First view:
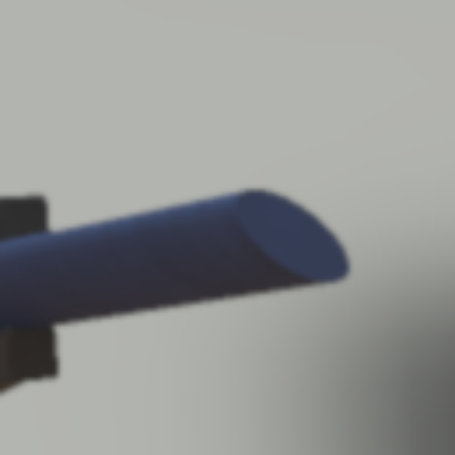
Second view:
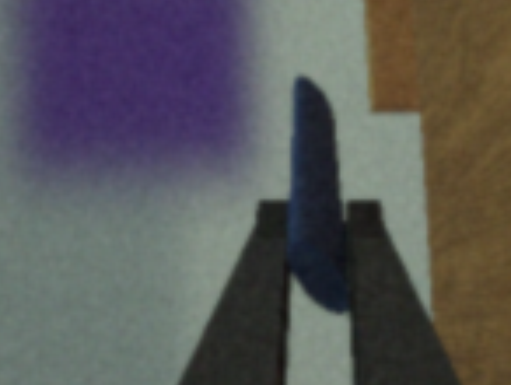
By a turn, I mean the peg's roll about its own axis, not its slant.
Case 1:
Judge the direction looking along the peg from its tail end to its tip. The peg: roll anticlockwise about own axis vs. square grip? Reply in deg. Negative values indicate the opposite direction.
30

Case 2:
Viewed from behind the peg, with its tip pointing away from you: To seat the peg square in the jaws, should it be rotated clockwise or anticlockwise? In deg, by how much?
clockwise, 30°
